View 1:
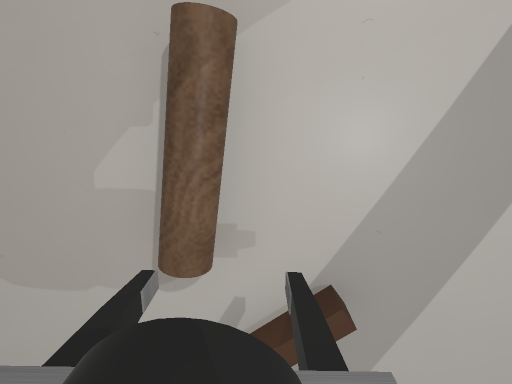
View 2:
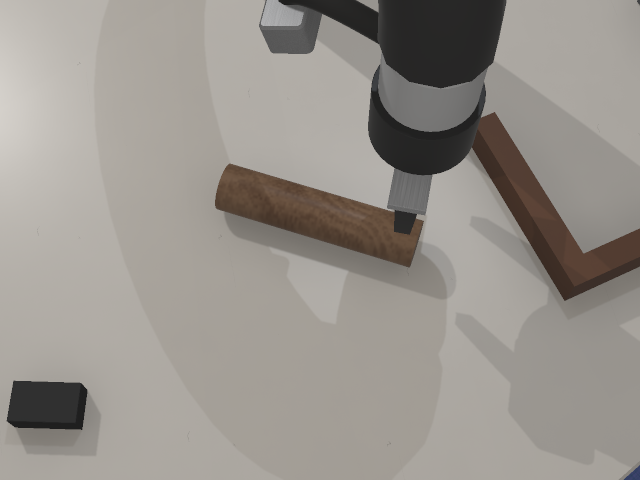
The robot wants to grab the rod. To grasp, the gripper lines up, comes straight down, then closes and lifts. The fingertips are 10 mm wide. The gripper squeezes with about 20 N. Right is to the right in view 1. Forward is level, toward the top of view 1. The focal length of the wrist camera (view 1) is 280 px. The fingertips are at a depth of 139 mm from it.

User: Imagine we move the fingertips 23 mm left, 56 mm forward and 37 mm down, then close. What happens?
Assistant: It's held firmly, and lifts cleanly.
